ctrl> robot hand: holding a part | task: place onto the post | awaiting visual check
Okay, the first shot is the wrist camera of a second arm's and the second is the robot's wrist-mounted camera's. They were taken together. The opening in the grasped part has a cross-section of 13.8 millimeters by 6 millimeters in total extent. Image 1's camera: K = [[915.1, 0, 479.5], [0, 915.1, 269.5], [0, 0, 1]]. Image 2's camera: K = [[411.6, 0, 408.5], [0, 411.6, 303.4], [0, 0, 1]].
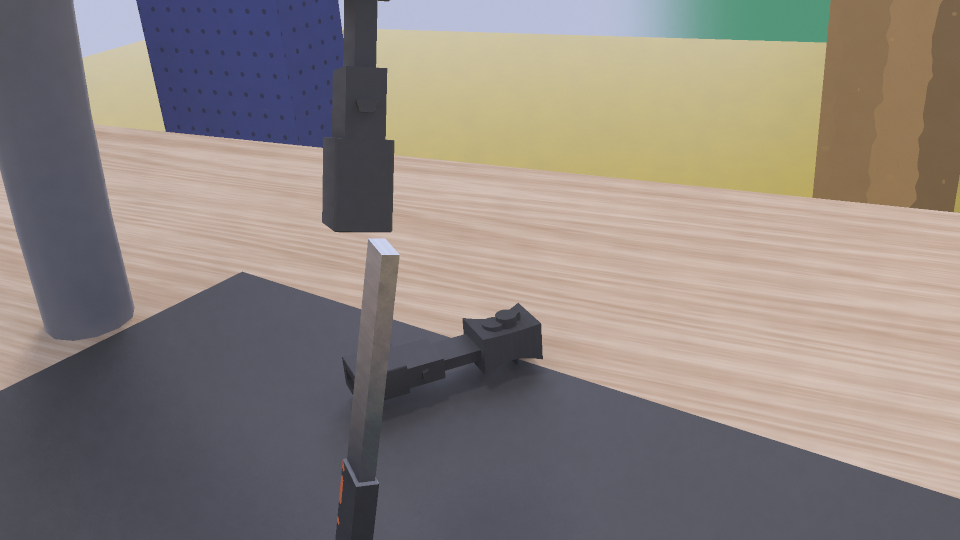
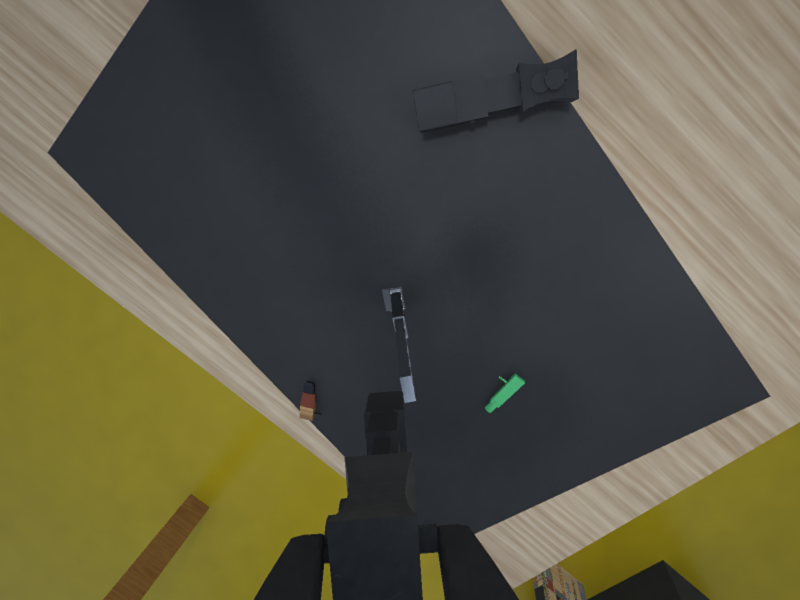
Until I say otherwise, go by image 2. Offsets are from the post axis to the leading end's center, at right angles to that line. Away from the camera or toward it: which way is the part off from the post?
away
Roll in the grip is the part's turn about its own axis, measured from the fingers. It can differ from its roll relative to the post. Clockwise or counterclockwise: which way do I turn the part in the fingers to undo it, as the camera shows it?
clockwise
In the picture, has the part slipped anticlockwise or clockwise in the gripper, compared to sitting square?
anticlockwise
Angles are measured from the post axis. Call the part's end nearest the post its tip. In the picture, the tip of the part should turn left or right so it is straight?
left
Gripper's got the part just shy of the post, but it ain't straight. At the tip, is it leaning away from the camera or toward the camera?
Away
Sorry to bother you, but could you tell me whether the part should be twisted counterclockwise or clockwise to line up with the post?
Counterclockwise
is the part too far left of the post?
yes
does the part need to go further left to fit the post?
no
